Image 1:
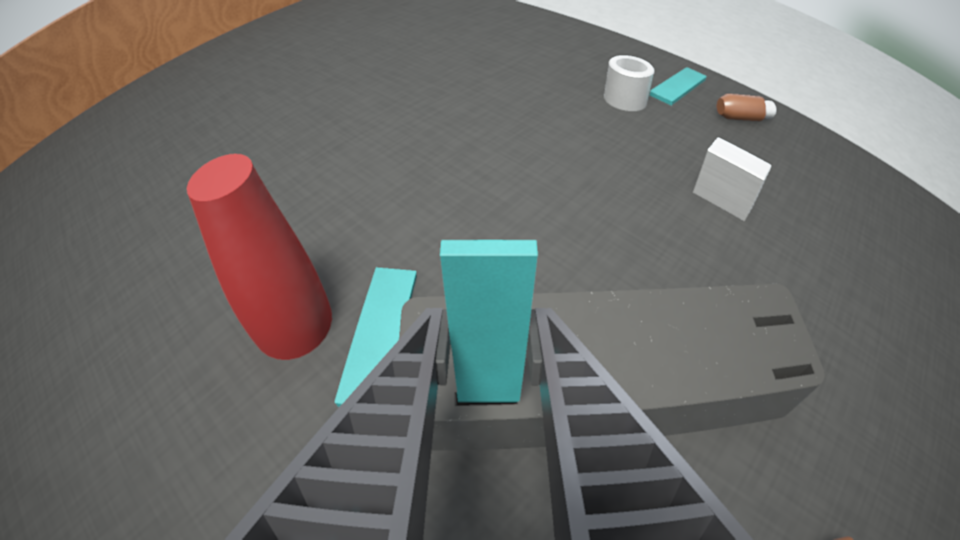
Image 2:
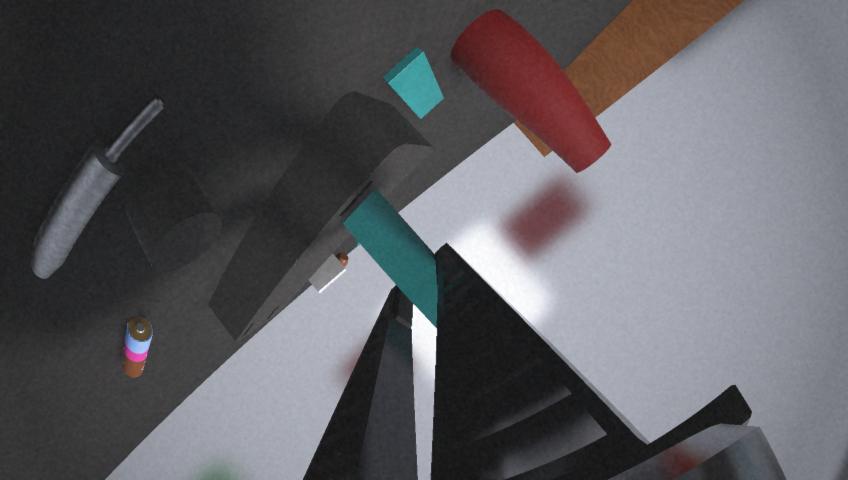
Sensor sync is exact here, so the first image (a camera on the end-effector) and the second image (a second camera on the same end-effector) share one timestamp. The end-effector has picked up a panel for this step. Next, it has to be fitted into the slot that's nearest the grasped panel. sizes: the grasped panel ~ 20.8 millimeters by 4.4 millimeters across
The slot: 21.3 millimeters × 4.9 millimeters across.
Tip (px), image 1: x=488, y=396
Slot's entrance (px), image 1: x=486, y=398
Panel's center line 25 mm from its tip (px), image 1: x=488, y=360
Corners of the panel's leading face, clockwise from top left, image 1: x=458, y=390, x=519, y=390, x=519, y=401, x=458, y=401
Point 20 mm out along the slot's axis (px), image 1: x=485, y=371
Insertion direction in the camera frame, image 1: [0.00, 0.64, 0.77]
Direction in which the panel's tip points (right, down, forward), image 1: [0.00, 0.64, 0.77]
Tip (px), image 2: x=359, y=206
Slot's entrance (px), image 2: x=356, y=198
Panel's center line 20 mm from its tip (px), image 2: x=390, y=241
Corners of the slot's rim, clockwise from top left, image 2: x=369, y=182, x=374, y=181, x=344, y=213, x=339, y=215
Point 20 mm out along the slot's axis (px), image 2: x=386, y=233
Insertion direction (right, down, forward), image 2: [-0.66, -0.75, -0.01]
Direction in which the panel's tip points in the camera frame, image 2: [-0.66, -0.75, 0.00]
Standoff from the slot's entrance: 3.6 mm
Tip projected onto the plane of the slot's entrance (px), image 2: x=354, y=200
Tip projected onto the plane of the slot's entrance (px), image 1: x=488, y=400

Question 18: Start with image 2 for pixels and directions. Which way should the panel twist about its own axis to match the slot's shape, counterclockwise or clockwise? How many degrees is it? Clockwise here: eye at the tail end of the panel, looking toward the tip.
Counterclockwise, 2°

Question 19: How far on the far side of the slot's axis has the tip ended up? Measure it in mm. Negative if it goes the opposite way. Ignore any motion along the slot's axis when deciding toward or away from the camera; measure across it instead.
-0.3

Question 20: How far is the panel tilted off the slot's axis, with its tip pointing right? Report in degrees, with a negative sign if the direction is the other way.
0

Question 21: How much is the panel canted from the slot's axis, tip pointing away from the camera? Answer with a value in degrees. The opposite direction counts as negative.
0
